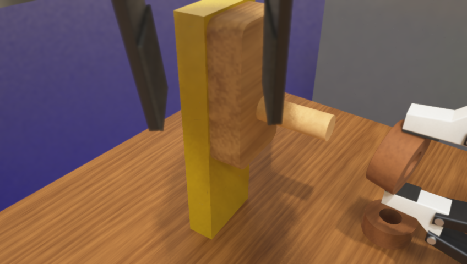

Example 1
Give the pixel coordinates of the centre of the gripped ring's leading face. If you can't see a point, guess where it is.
(385, 149)
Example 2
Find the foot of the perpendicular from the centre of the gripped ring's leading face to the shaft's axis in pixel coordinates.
(387, 145)
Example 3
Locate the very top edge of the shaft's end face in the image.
(334, 115)
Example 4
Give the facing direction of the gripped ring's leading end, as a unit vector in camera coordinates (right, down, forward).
[-0.71, -0.48, 0.51]
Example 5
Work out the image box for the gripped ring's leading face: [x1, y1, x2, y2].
[365, 119, 404, 178]
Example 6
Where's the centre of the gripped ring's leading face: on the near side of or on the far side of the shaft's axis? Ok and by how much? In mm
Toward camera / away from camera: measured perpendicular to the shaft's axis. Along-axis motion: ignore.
Unclear from this view: somewhere between 4.0 mm to the near side and 7.0 mm to the far side. A closer look or another angle would help.
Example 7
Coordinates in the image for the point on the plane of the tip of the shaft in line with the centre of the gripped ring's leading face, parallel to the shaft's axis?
(328, 132)
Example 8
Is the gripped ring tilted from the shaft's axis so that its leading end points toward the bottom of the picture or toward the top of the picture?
Up
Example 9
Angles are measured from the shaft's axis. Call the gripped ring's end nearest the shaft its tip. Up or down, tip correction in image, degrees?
Down 12°
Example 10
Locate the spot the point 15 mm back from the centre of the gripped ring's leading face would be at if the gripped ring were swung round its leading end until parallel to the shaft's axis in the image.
(413, 158)
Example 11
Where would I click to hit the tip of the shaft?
(330, 128)
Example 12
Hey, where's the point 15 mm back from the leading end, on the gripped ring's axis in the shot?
(410, 163)
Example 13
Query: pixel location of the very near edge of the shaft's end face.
(327, 127)
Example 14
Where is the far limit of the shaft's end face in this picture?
(333, 129)
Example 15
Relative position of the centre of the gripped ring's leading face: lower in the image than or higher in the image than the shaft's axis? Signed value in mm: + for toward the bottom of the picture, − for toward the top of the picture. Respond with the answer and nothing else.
2.6
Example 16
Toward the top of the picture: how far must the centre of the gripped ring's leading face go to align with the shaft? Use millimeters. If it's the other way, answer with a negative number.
2.6
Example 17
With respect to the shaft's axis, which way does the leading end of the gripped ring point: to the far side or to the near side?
Far side
